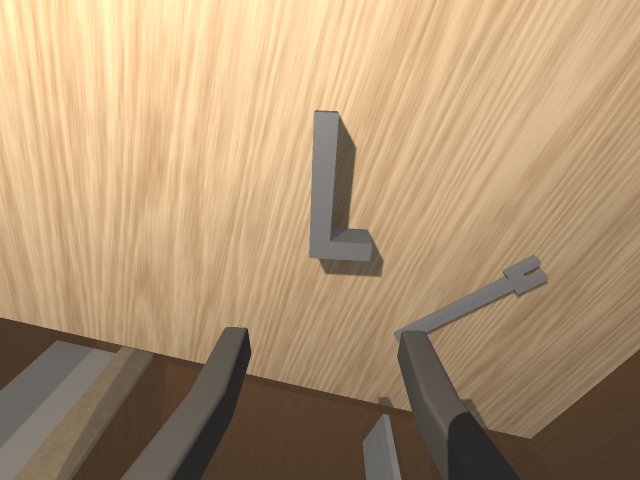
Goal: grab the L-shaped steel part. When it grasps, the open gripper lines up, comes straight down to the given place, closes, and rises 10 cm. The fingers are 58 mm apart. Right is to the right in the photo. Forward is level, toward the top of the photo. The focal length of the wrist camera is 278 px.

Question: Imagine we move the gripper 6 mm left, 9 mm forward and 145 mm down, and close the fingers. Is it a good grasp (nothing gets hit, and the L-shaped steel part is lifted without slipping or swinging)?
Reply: Yes.

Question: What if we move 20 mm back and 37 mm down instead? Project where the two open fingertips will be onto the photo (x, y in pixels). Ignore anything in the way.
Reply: (271, 315) and (378, 317)

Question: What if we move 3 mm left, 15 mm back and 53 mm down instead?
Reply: (269, 289) and (369, 291)

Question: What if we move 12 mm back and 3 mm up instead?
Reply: (251, 369) and (396, 372)

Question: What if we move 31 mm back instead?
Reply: (258, 393) and (389, 396)
